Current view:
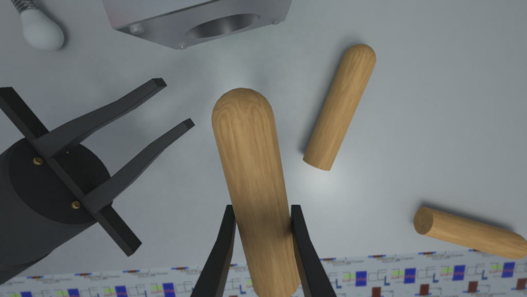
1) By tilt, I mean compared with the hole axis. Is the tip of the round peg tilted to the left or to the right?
The tip is tilted to the right.
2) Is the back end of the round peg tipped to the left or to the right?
left
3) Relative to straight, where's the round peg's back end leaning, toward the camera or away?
It's leaning away from the camera.
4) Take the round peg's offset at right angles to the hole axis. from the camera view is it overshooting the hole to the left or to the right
to the left
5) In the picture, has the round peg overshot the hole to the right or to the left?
It has overshot to the left.
